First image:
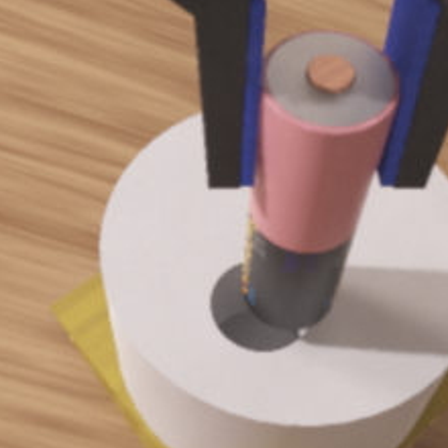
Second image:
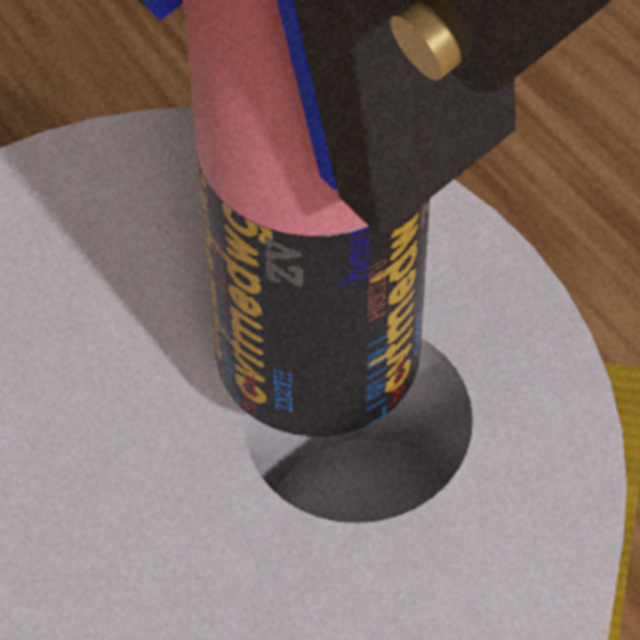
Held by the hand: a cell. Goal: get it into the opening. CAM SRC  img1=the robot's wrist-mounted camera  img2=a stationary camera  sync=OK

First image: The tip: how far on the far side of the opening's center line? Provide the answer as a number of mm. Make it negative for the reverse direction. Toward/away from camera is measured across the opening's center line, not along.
1
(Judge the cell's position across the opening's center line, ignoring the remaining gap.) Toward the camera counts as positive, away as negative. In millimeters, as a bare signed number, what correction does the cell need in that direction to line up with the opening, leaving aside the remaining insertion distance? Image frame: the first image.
1
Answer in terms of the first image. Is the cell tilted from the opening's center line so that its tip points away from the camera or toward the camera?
Away
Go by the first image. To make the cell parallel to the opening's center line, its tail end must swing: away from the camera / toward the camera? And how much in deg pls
Away, 3 deg
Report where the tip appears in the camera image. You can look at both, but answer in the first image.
(288, 287)
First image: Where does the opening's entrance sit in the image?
(260, 304)
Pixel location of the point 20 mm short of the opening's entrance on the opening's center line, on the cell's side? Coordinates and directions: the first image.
(266, 258)
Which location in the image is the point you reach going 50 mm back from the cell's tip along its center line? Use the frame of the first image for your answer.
(314, 156)
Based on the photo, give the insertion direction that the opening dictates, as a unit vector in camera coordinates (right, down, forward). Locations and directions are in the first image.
[0.00, 0.65, 0.76]
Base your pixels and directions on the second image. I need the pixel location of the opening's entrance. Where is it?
(358, 420)
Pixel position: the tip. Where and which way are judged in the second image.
(317, 350)
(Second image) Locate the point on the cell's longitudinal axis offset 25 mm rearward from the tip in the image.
(315, 205)
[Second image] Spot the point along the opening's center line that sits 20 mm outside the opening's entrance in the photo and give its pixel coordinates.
(350, 320)
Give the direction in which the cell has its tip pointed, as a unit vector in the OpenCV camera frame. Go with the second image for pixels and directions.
[0.03, 0.48, 0.88]
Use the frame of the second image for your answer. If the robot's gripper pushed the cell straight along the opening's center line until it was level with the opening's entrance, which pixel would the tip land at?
(321, 385)
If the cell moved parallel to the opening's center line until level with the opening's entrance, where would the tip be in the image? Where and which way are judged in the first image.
(285, 303)
